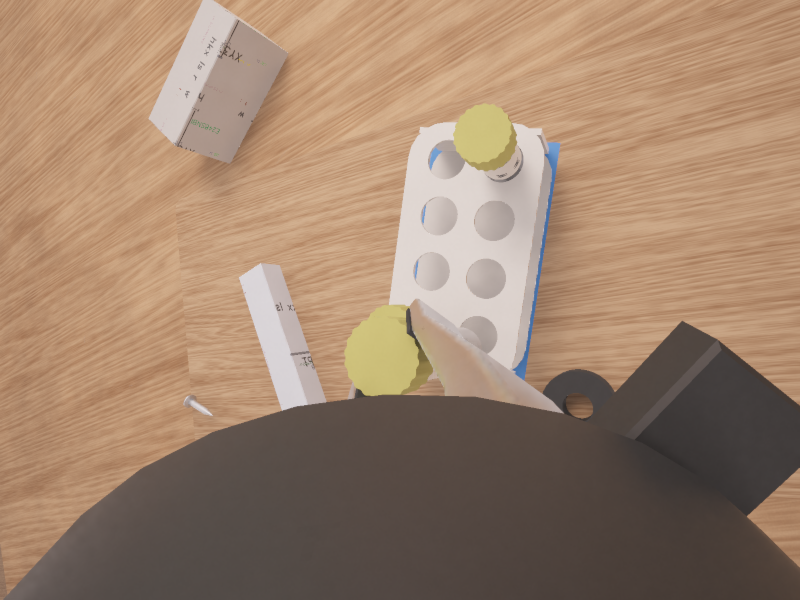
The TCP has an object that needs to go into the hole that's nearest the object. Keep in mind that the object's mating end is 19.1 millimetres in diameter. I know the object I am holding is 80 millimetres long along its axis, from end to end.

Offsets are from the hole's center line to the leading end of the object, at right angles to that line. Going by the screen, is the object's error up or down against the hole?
The error is down on the screen.

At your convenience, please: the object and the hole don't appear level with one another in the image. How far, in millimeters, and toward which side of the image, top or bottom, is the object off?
Toward the bottom, 3 mm

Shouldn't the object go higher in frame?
Yes

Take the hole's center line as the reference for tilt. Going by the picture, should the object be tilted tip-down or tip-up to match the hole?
tip-up
